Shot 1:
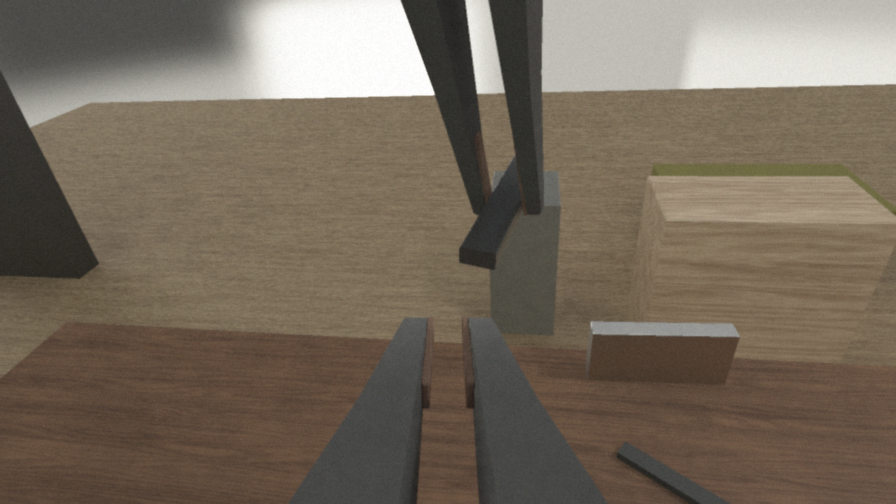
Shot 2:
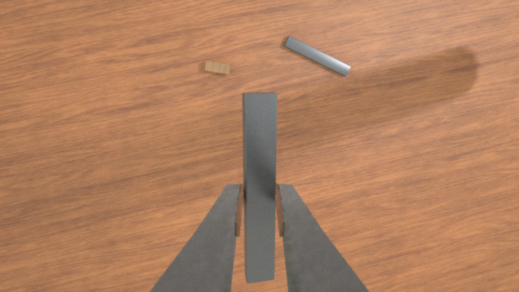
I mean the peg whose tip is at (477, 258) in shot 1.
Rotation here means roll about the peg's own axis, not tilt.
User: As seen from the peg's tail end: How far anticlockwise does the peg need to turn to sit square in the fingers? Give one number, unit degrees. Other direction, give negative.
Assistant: -12
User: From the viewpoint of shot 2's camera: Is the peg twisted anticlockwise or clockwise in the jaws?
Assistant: anticlockwise
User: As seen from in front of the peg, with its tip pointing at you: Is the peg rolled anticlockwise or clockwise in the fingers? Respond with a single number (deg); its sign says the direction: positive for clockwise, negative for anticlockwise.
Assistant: +12
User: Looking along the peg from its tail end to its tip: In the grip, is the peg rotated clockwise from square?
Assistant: no
